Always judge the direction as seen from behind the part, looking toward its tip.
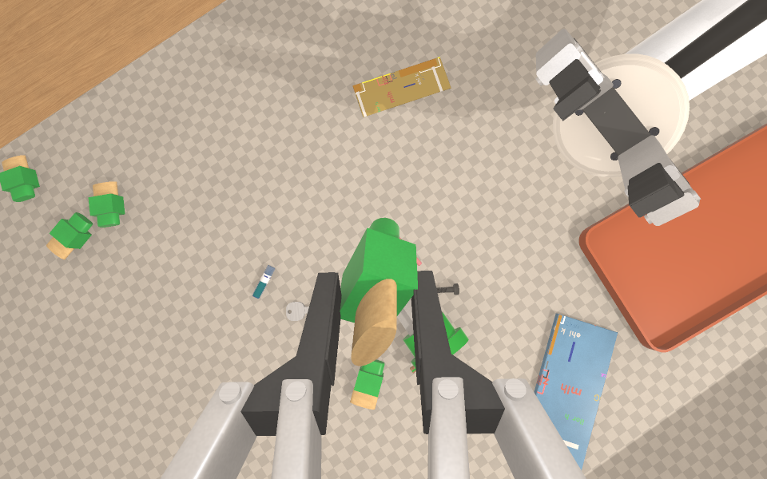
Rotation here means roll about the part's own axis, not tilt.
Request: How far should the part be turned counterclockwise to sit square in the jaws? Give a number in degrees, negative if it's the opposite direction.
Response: 25
